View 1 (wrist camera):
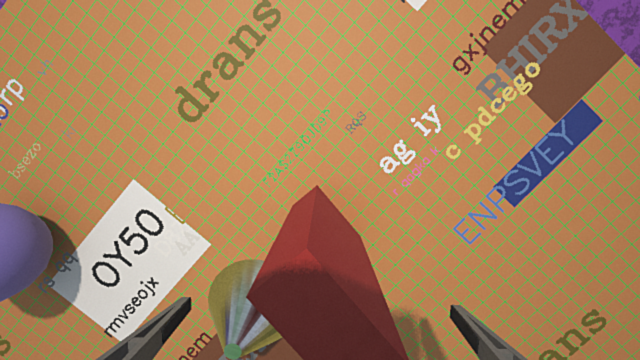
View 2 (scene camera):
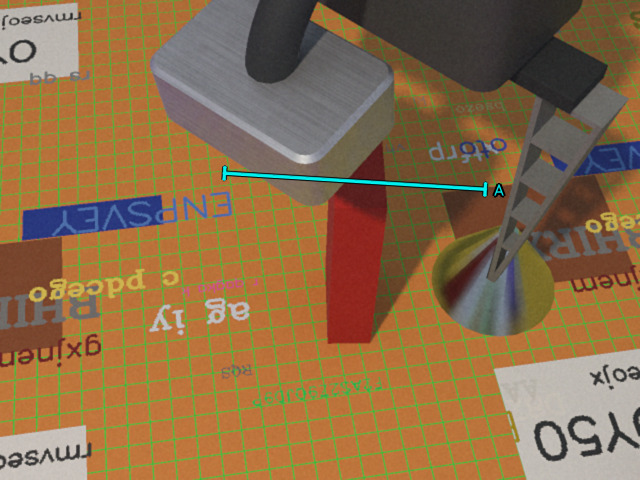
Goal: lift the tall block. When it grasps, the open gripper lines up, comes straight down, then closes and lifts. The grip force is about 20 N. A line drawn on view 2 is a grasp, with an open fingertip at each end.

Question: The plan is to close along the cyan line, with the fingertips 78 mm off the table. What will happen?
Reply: It's held firmly, and lifts cleanly.
